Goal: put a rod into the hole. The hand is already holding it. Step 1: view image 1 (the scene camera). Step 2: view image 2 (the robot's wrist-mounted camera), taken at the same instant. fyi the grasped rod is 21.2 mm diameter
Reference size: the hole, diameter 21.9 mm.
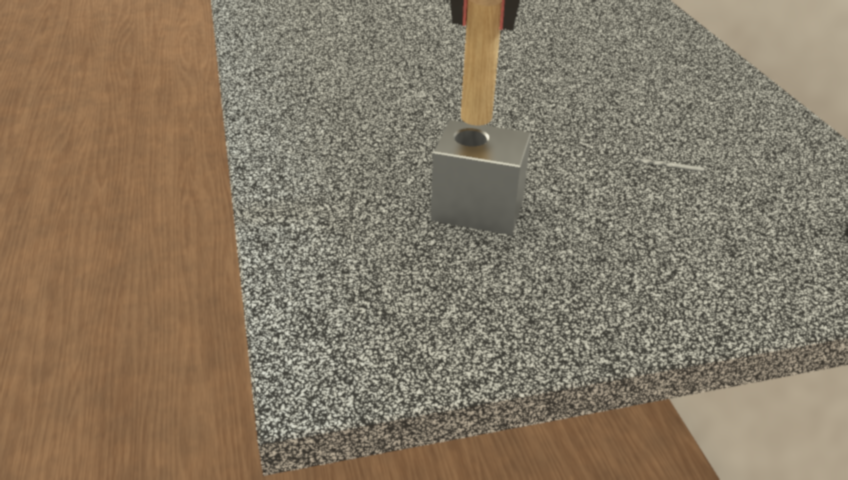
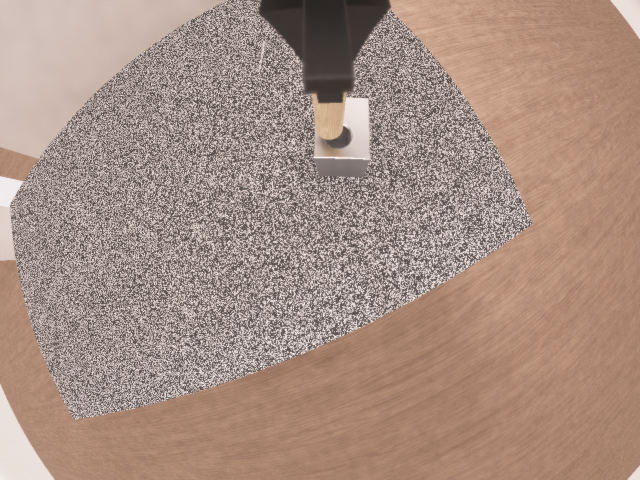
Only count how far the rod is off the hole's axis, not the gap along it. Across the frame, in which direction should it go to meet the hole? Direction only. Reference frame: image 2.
right

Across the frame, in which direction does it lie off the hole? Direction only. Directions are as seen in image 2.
left

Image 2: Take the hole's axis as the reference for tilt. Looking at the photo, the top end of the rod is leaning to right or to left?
right

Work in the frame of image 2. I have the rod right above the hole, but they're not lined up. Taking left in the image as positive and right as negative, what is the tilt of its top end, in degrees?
-2.3°

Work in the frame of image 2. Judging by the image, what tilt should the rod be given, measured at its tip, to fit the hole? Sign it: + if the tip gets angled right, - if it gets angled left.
2.3°

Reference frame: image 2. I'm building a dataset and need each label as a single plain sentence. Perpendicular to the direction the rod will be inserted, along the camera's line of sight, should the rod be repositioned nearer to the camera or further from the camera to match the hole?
It should be repositioned nearer to the camera.
